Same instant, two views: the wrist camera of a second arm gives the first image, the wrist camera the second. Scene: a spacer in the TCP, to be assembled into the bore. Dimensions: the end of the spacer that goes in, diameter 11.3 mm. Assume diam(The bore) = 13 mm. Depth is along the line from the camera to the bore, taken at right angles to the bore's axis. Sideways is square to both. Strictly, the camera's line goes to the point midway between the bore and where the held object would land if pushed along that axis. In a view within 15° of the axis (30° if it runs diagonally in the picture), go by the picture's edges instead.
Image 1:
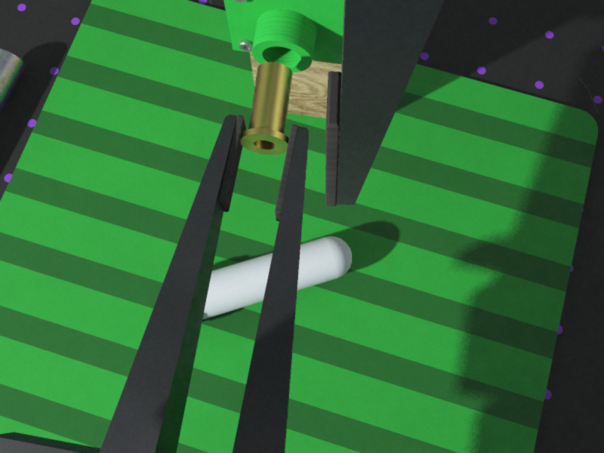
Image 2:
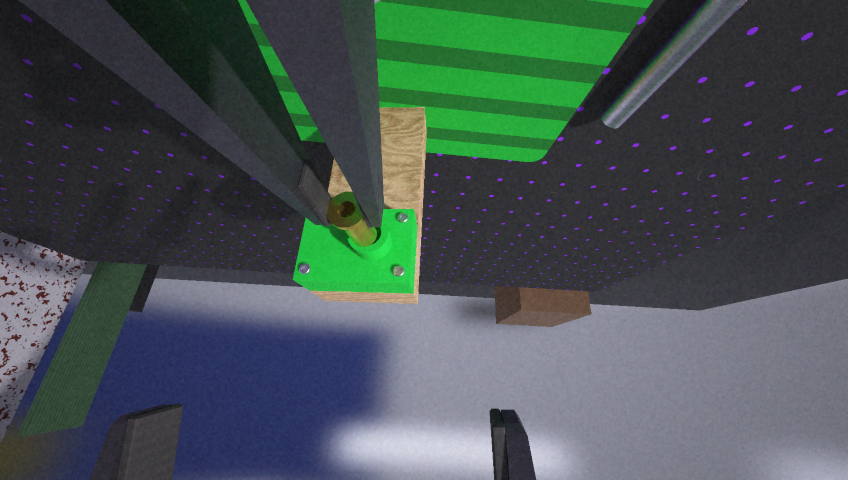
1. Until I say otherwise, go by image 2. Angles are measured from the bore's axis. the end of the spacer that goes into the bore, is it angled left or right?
right

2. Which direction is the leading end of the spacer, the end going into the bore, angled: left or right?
right

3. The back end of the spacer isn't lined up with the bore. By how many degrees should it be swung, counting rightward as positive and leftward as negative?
+2°

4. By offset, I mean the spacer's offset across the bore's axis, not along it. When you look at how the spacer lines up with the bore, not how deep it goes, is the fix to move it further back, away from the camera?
Yes
